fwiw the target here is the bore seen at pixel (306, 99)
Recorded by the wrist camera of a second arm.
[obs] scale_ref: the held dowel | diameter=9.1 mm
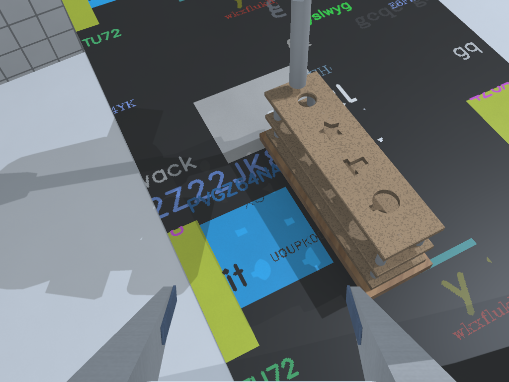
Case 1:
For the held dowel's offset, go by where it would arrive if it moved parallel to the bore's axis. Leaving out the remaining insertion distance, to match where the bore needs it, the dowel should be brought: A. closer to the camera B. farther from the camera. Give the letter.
A

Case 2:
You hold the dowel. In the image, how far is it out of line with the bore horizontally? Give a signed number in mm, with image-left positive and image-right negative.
+5.4 mm
